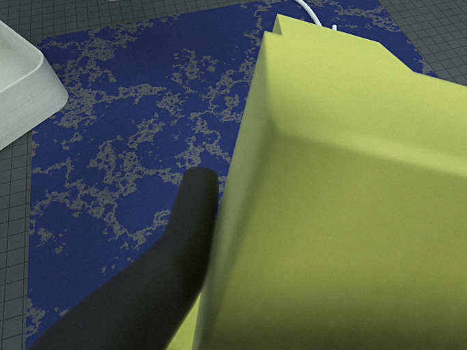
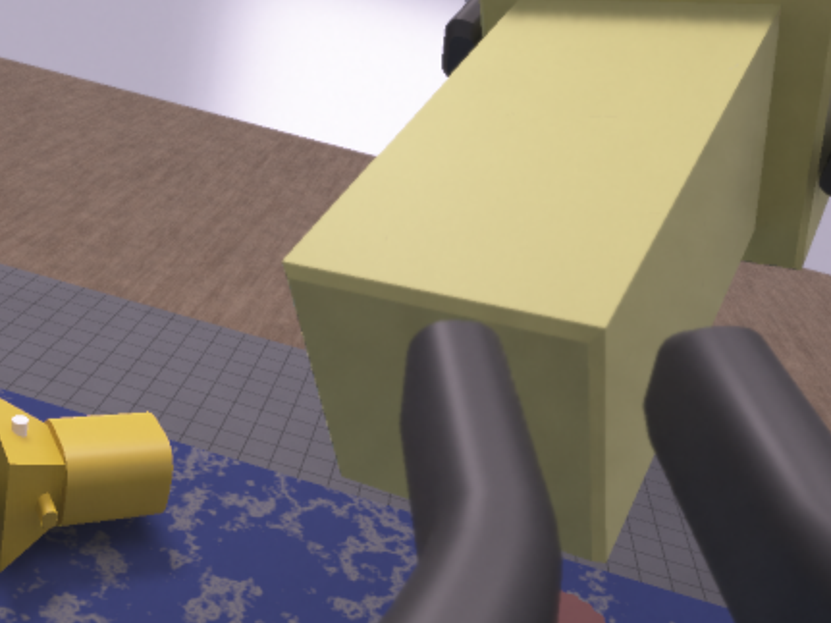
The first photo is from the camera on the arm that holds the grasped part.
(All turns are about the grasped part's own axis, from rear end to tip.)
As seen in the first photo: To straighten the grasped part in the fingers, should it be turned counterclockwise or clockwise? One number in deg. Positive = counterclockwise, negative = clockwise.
+13.4

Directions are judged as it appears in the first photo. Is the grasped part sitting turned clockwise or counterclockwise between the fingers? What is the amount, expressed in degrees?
clockwise, 13.4°

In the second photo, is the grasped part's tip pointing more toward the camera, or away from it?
toward
